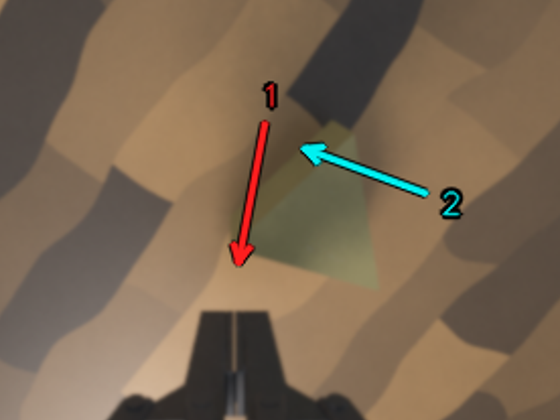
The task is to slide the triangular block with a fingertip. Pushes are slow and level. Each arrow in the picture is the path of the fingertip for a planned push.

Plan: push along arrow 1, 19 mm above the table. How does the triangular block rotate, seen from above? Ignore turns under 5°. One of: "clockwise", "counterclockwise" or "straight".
counterclockwise
